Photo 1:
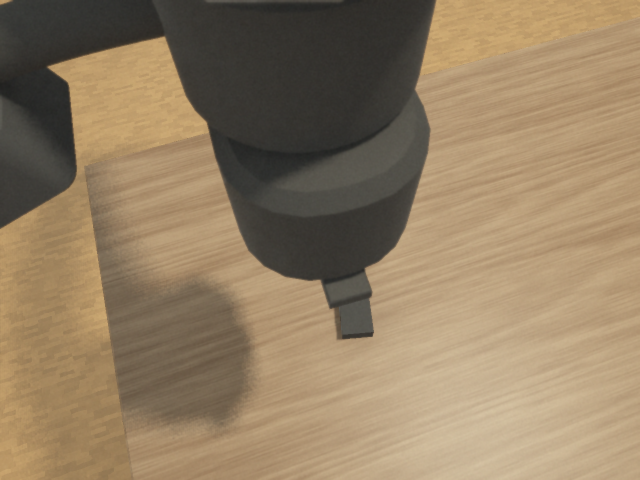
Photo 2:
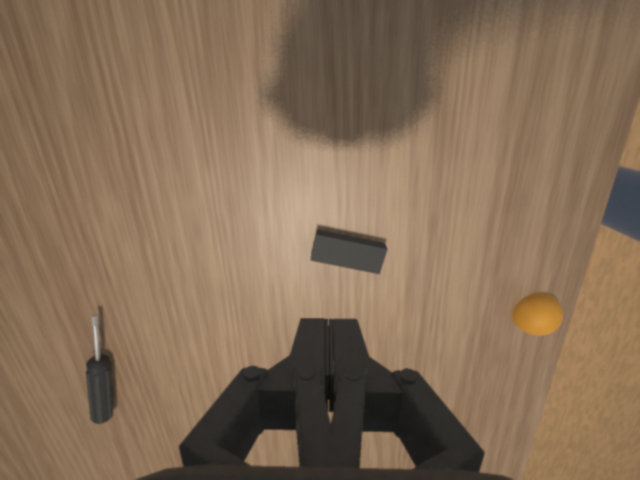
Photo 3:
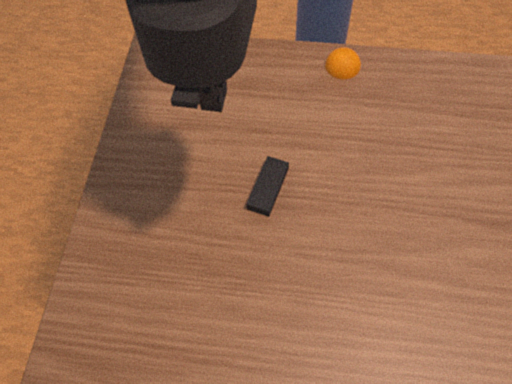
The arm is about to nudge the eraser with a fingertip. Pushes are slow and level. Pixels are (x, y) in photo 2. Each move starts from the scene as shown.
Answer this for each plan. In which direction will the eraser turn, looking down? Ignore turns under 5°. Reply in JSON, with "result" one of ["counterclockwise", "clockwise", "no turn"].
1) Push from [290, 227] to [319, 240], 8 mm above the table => {"result": "no turn"}
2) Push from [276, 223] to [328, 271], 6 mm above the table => {"result": "counterclockwise"}
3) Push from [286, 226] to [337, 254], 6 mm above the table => {"result": "counterclockwise"}
